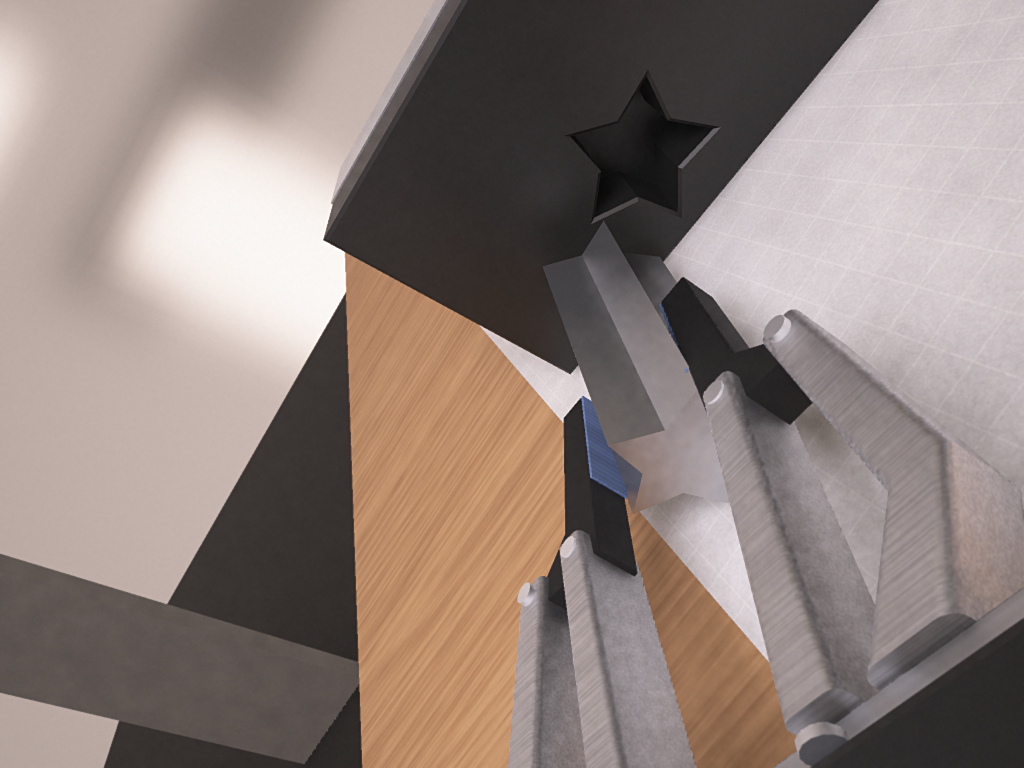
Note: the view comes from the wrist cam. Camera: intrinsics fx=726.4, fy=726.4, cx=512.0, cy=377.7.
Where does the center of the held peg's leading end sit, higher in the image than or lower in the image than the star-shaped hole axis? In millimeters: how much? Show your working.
Tip at (600, 278), star-shaped hole at (641, 157)
Gap along the axis ≈ 18.2 mm
Pushed straight in, it lands at (588, 254)
Its miss has a component of 95.2 px down in the image
Scale that way ≈ 3.13 px/mm
Offset = 95.2 / 3.13 = 30.4 mm
=> lower, 30.4 mm

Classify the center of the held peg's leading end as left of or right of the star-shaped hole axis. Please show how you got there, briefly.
Tip at (600, 278), star-shaped hole at (641, 157)
Gap along the axis ≈ 18.2 mm
Pushed straight in, it lands at (588, 254)
Its miss has a component of 45.4 px left
Scale that way ≈ 3.18 px/mm
Offset = 45.4 / 3.18 = 14.3 mm
=> left

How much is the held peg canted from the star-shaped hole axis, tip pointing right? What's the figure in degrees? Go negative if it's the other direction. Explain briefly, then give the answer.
Tip at (600, 278)
50 mm back along its center line: (647, 374)
If it were straight, that would be at (644, 368)
The difference has a component of 4.0 px right
At about 4.04 px/mm, that's 4.0 / 4.04 = 1.0 mm
Its tail end leans asin(1.0 / 50) = 1° that way, so its tip points left
=> -1

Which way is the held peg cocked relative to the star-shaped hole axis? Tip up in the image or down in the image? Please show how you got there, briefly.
Tip at (600, 278)
50 mm back along its center line: (647, 374)
If it were straight, that would be at (644, 368)
The difference has a component of 6.1 px down in the image
At about 3.5 px/mm, that's 6.1 / 3.5 = 1.7 mm
Its tail end leans asin(1.7 / 50) = 2° that way, so its tip points up in the image
=> up

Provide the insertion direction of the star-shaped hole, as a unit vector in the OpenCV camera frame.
[-0.11, -0.55, 0.83]
